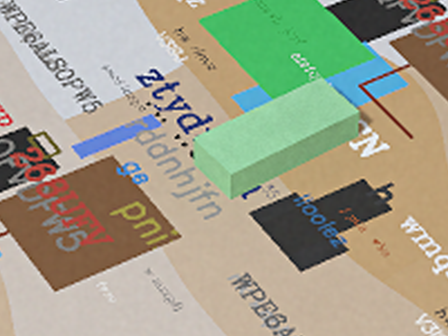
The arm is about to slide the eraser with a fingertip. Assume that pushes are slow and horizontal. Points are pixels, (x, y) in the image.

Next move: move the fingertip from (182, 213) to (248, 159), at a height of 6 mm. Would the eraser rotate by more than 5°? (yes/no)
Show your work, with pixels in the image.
In the image, it goes mostly right.
The center of mass is at (276, 137).
The push's line passes through the center of mass.
Pushing right, through the center of mass, slides it with almost no turn.
Answer: no
